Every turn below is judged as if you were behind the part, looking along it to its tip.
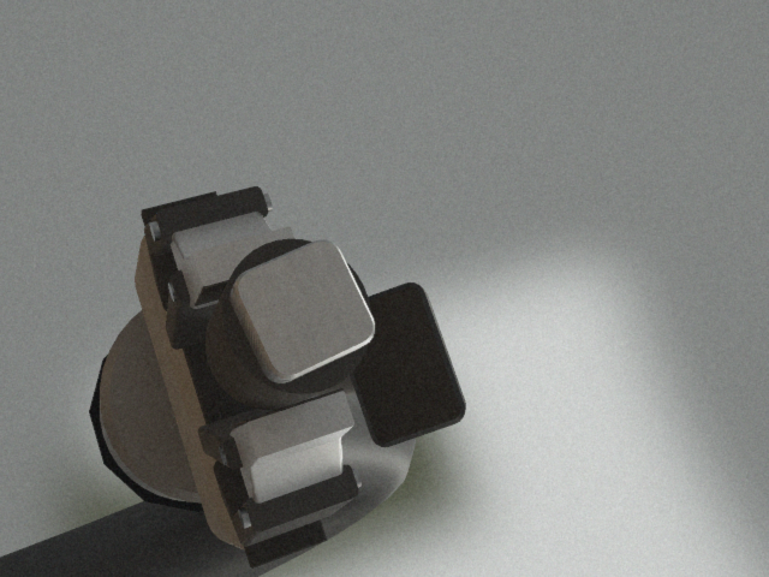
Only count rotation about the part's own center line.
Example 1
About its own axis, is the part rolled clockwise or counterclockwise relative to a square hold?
Clockwise

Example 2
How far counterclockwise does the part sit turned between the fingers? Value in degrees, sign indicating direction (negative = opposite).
-7.6
